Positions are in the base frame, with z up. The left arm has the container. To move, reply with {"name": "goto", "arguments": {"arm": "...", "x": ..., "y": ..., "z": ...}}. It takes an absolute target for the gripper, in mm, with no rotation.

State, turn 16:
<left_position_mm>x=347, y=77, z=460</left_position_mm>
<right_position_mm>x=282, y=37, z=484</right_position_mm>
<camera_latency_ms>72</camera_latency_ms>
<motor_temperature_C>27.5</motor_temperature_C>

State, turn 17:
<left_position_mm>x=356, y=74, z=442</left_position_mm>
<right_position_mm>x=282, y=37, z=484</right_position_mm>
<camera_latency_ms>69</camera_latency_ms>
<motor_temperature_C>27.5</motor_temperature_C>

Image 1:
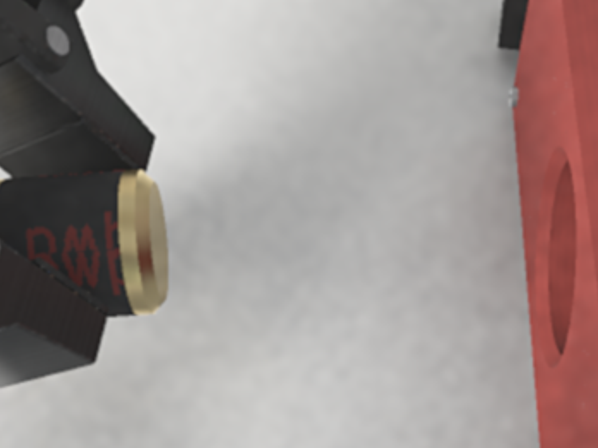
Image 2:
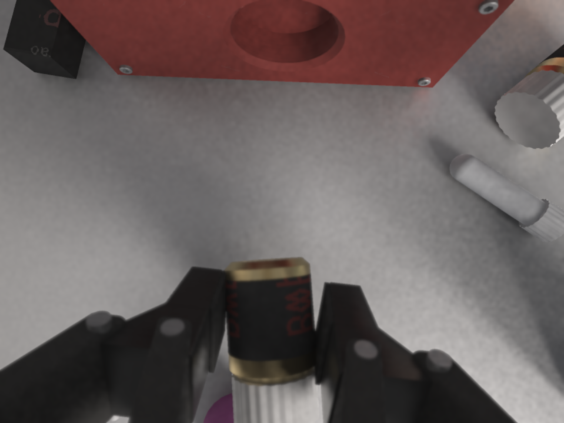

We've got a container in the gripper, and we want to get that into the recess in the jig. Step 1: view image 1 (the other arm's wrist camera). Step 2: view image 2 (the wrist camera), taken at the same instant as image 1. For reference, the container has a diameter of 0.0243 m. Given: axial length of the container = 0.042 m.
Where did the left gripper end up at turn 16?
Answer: x=347, y=77, z=460
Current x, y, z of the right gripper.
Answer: x=282, y=37, z=484
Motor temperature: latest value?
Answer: 27.5 C
